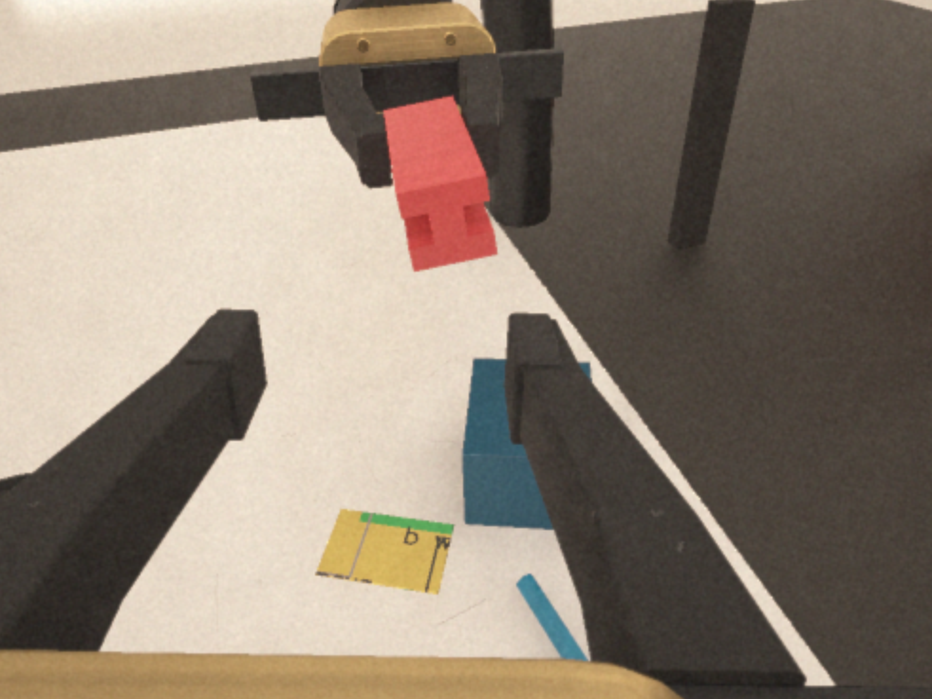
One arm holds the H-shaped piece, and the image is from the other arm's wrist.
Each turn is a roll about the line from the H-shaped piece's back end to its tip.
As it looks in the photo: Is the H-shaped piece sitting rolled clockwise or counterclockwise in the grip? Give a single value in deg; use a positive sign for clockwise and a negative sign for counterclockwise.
-7
